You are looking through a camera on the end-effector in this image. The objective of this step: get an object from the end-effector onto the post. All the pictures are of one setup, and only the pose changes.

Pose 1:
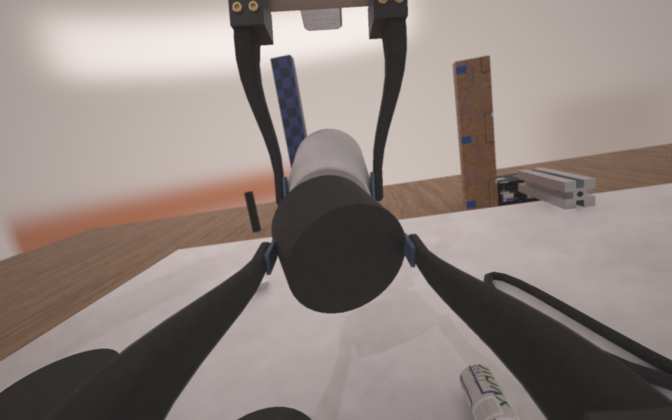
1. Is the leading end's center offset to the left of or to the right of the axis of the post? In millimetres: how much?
Left, 3 mm
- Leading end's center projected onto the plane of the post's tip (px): (324, 207)

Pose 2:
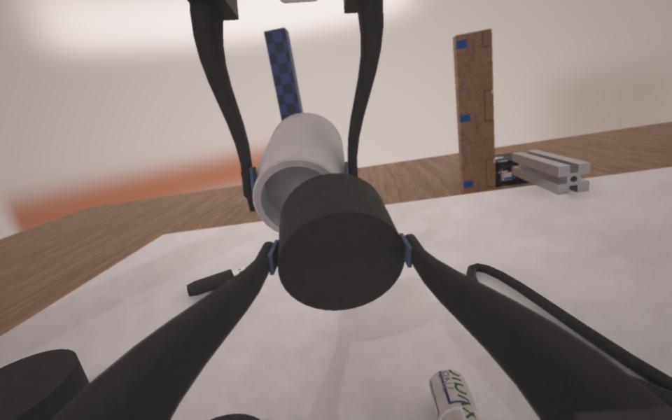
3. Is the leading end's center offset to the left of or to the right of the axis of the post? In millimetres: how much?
Right, 17 mm
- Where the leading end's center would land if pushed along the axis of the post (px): (332, 209)

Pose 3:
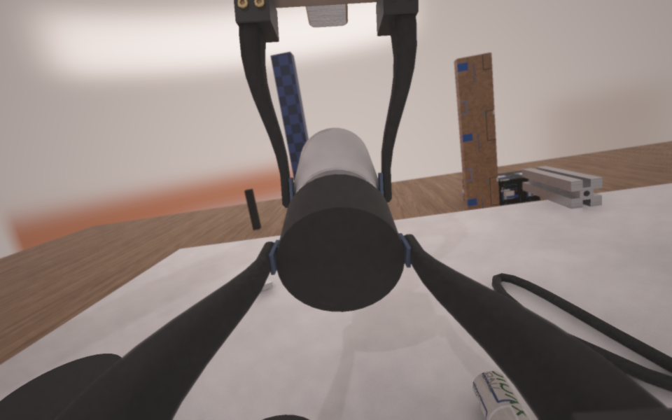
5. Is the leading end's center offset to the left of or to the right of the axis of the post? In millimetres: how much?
0 mm
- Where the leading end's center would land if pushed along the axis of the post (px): (337, 209)

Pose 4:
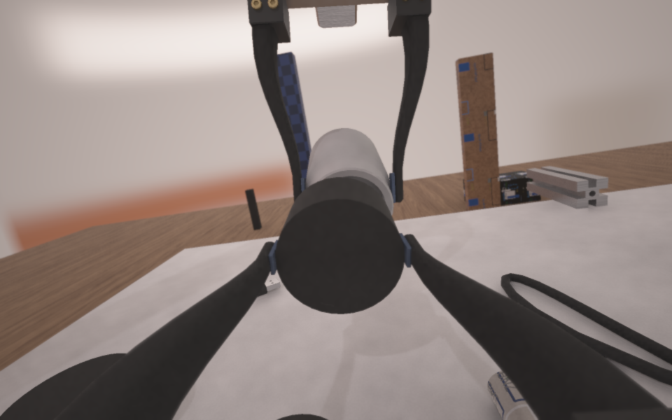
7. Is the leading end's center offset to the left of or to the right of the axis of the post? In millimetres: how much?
Left, 6 mm
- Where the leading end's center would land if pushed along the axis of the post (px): (338, 213)

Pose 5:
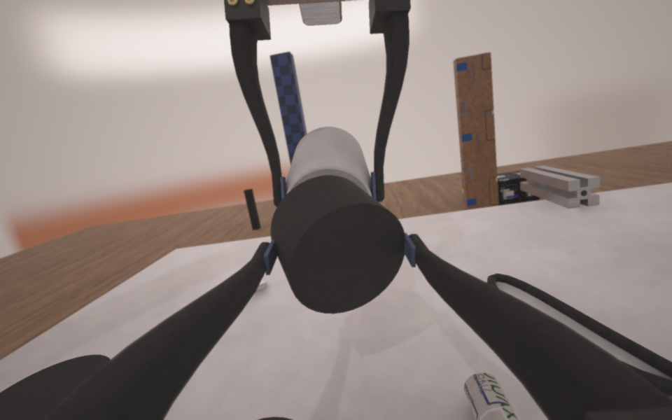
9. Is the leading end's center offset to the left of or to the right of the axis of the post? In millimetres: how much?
Left, 3 mm
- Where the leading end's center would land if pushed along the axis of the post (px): (323, 211)

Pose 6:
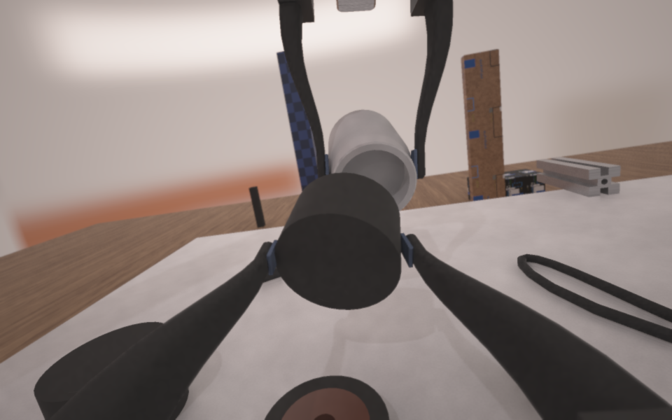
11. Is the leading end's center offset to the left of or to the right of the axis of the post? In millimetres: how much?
Left, 16 mm
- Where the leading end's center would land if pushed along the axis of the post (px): (344, 198)

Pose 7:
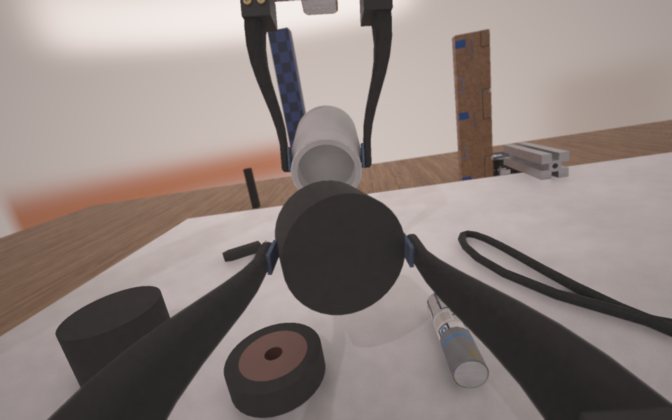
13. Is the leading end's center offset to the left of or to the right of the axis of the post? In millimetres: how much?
0 mm
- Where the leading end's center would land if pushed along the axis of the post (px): (327, 177)

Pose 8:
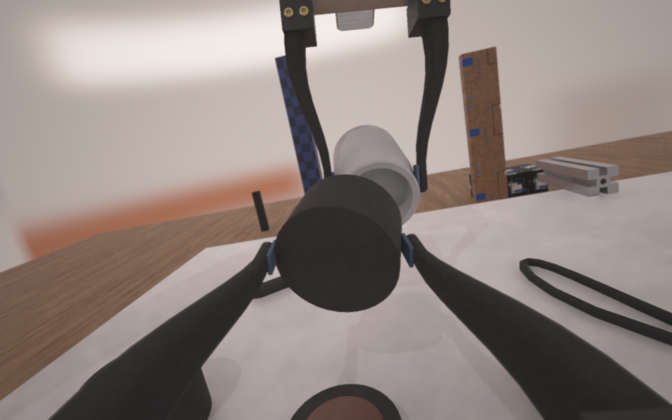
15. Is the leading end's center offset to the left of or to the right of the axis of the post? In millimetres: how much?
Left, 18 mm
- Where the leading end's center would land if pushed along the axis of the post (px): (345, 197)
